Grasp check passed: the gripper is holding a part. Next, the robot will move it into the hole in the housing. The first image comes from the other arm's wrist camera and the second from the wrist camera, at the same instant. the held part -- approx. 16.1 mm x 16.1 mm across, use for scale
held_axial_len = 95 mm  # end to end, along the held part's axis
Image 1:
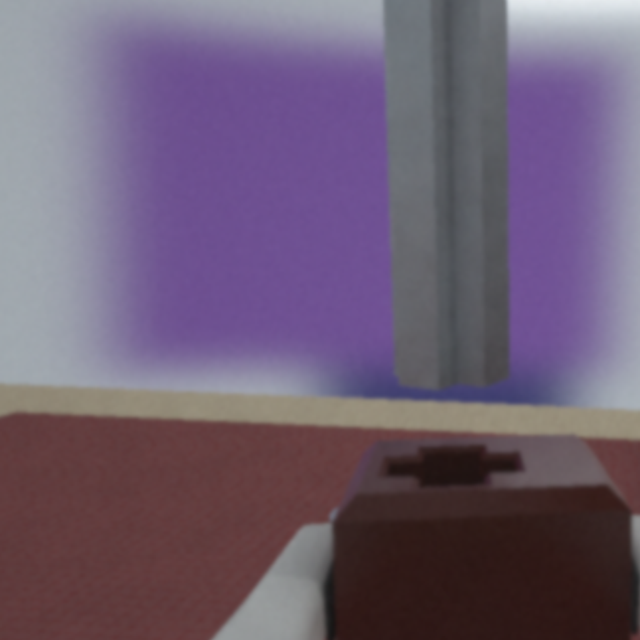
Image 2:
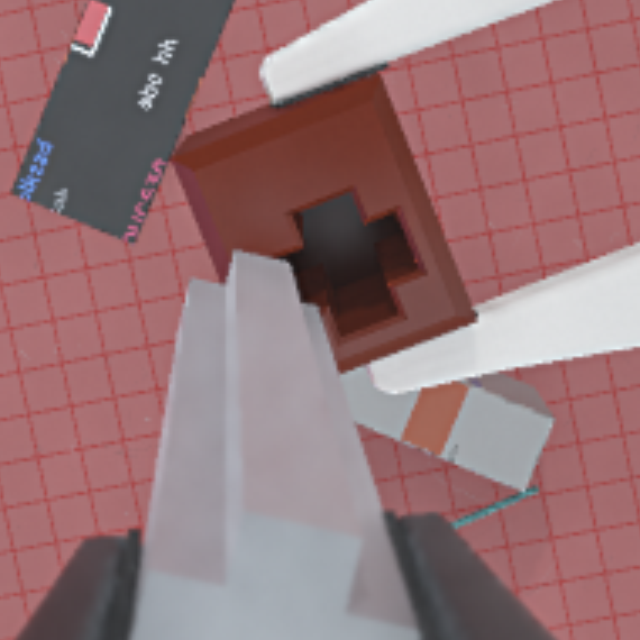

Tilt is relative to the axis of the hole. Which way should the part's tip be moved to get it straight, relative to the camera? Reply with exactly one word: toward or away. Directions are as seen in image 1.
toward
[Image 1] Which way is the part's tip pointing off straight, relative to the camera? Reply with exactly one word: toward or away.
away
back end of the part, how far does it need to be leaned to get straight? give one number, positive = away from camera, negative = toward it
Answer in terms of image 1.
+3°
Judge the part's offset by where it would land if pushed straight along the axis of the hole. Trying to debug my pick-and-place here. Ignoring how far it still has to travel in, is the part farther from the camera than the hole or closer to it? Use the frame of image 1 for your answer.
Farther
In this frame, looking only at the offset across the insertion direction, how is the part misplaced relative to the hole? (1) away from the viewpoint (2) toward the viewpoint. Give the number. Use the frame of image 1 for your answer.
1
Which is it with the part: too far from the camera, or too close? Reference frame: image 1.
Too far from the camera, 13.5 mm.
